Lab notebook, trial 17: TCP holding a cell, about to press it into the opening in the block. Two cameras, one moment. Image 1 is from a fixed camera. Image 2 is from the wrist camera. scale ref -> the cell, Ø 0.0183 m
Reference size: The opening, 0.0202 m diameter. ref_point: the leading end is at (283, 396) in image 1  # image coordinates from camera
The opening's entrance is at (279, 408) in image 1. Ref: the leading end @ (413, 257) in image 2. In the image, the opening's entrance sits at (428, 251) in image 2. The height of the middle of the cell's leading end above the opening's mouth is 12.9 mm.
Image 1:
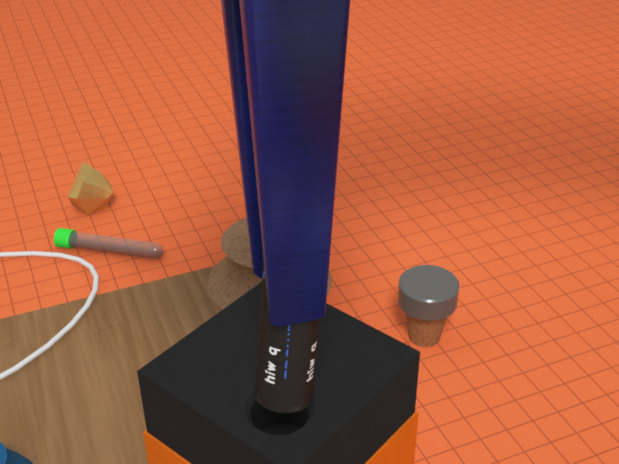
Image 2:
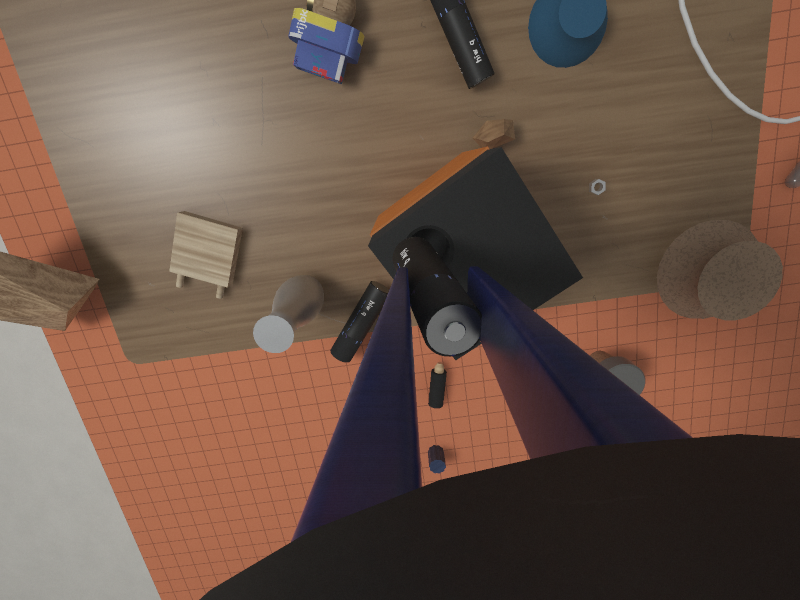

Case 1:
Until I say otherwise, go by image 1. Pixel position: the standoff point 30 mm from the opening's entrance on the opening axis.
(277, 342)
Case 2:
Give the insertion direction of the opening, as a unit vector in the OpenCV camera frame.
[0.01, 0.82, 0.58]
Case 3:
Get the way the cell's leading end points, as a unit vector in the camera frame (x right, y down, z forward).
[-0.07, 0.91, 0.42]
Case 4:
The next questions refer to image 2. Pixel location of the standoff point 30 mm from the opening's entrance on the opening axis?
(433, 266)
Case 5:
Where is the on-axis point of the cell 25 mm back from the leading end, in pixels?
(425, 278)
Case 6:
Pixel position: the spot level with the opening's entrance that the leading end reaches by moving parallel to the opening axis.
(412, 251)
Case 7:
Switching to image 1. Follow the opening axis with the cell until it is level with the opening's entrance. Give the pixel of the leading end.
(284, 424)
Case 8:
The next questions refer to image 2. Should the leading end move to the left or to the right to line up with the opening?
Right
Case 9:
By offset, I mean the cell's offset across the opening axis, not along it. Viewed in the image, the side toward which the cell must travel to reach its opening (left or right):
Right
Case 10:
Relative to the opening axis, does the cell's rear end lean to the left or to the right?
Right
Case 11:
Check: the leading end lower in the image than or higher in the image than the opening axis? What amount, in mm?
Lower, 0.1 mm
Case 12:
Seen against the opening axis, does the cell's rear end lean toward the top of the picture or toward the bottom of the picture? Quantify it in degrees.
Down, 7 deg
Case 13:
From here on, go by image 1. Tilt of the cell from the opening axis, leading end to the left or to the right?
Left
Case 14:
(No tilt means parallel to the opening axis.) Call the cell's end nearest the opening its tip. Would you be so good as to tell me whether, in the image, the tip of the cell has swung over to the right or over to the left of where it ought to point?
It has swung 5° over to the left.
